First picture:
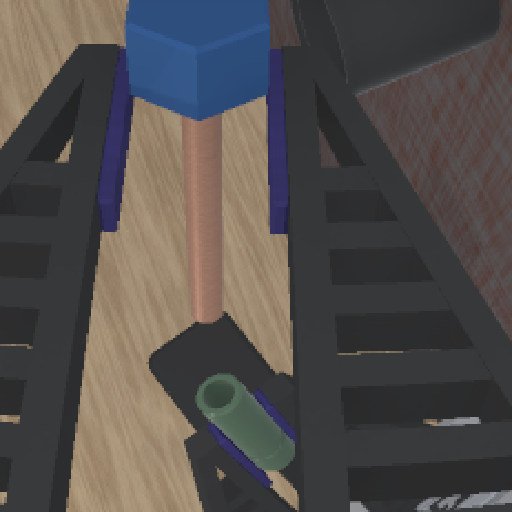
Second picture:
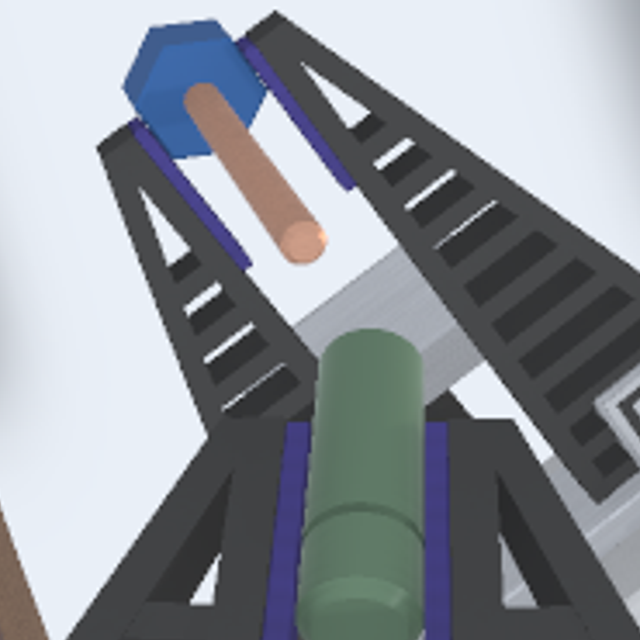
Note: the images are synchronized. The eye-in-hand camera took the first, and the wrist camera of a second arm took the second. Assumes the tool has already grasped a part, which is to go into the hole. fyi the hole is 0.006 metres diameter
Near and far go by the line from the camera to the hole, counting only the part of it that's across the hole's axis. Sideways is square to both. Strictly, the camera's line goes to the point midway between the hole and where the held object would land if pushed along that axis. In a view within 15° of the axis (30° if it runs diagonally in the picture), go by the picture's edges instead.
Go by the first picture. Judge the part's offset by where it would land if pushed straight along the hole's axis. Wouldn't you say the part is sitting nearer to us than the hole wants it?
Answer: Yes

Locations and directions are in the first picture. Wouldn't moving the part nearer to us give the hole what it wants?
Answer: No

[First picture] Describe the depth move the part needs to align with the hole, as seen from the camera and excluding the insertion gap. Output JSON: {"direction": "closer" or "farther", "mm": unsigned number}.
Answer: {"direction": "farther", "mm": 7.5}

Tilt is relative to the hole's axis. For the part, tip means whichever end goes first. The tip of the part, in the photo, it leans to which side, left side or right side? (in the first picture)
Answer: left

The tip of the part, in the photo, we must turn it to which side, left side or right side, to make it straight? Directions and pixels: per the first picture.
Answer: right

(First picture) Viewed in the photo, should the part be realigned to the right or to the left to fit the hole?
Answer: Left

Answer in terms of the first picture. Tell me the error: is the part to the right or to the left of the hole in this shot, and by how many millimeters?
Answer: To the right, 7.2 millimeters

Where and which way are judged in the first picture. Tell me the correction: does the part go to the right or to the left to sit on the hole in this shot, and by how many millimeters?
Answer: To the left, 7.2 millimeters
